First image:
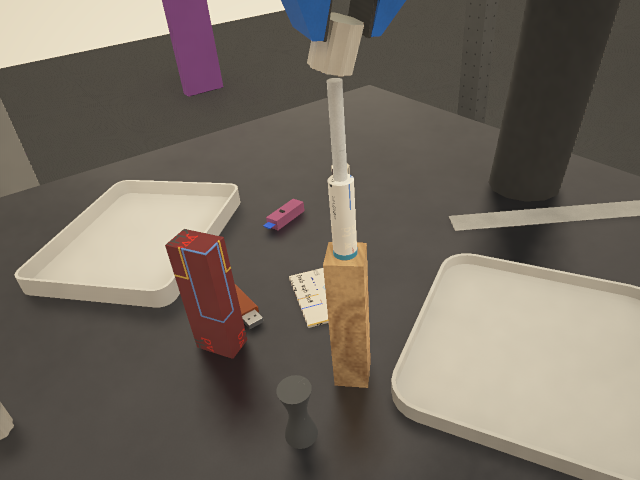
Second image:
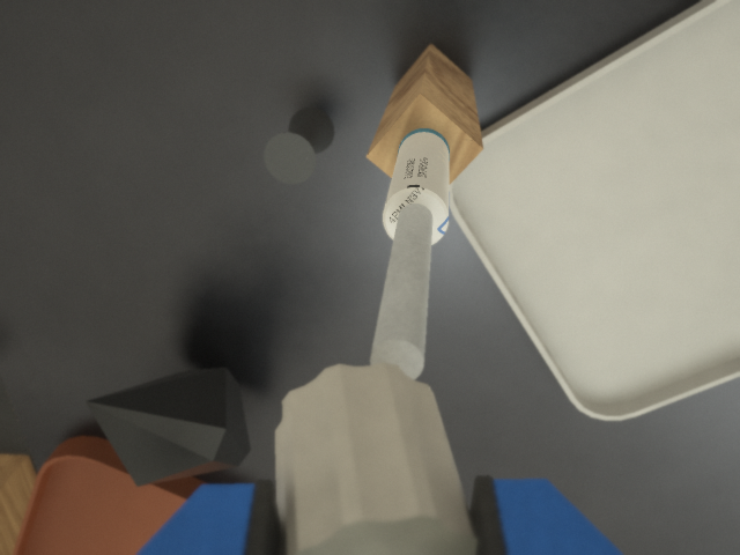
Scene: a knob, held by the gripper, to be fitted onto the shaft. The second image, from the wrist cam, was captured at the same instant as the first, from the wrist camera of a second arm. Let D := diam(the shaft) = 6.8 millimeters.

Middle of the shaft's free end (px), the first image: (334, 80)
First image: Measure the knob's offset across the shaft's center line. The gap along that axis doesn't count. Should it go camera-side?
No.
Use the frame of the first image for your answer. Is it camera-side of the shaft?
Yes.
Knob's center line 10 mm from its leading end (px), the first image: (335, 44)
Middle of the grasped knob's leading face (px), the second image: (356, 419)
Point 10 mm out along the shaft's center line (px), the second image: (390, 413)
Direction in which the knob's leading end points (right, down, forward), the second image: [-0.14, -0.56, 0.81]
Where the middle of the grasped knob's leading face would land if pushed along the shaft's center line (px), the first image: (330, 84)
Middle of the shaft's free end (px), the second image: (396, 362)
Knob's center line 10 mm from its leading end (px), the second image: (368, 489)
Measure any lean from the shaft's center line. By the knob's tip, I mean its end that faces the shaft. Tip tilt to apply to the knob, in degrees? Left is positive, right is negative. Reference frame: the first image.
-16°
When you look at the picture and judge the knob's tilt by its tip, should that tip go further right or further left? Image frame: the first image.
The tip should go further right.
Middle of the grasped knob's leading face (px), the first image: (329, 68)
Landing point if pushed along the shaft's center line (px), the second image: (363, 386)
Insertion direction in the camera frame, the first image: [0.08, 0.82, 0.57]
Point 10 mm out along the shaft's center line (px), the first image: (332, 56)
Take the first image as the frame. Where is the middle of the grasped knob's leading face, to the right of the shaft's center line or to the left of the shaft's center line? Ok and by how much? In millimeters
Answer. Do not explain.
1.6 mm left
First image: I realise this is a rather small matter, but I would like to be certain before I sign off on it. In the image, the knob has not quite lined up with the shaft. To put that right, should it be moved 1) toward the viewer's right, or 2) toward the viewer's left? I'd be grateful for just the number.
1
